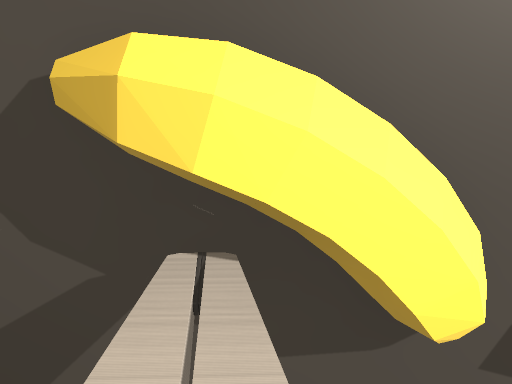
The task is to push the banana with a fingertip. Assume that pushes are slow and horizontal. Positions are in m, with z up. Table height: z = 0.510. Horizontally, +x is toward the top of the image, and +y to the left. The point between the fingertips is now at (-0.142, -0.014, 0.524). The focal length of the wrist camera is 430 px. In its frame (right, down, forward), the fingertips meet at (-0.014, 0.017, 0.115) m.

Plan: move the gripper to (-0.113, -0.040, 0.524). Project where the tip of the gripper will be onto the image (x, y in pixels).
(301, 156)

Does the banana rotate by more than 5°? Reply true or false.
true

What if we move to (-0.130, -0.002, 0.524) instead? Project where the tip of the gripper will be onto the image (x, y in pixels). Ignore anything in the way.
(151, 217)
